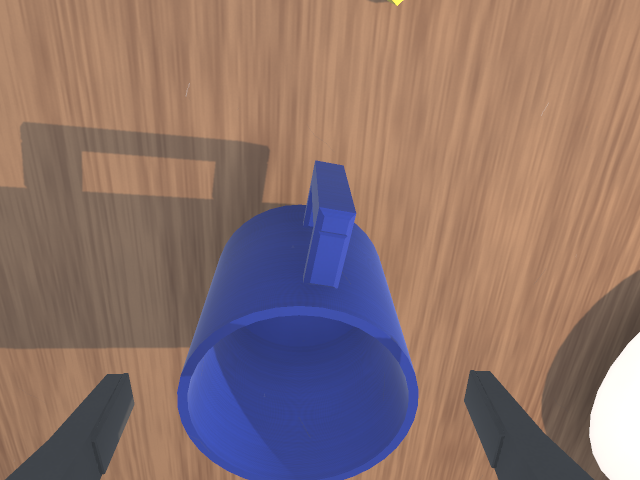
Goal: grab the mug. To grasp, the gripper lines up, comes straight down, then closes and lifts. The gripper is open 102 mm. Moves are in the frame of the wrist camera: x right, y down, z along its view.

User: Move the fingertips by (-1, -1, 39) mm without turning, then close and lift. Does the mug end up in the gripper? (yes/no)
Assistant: yes

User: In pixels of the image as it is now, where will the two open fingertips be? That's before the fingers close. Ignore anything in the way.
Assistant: (171, 353) and (434, 351)

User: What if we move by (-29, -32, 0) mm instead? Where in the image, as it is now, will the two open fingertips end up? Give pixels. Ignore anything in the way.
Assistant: (36, 281) and (373, 281)

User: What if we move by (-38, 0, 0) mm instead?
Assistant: (4, 388) and (342, 385)

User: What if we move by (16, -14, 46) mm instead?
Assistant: (218, 317) and (471, 316)

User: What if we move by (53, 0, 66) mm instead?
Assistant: (312, 341) and (540, 340)

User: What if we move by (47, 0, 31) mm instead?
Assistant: (293, 361) and (565, 359)

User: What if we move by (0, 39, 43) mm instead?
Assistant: (175, 452) and (433, 449)

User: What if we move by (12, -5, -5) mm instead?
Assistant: (167, 374) and (511, 371)
